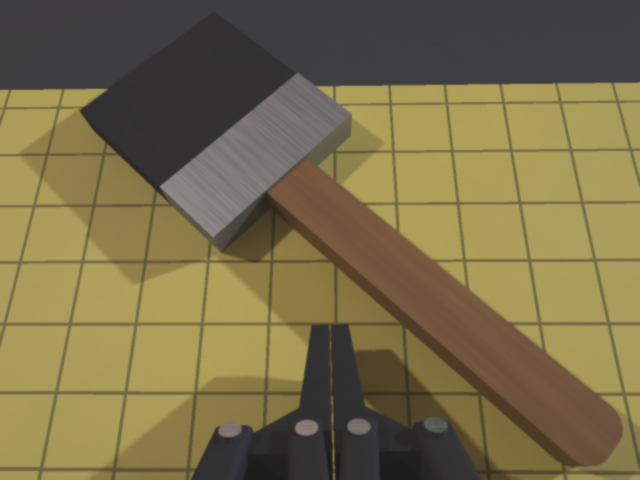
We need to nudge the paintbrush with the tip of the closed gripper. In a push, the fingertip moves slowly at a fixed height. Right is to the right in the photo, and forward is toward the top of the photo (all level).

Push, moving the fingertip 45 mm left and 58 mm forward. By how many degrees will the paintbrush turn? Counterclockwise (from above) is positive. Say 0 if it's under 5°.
-14

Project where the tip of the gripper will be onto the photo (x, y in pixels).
[193, 176]

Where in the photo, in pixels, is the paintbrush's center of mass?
[285, 180]

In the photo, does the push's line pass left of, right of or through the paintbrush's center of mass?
Left of it
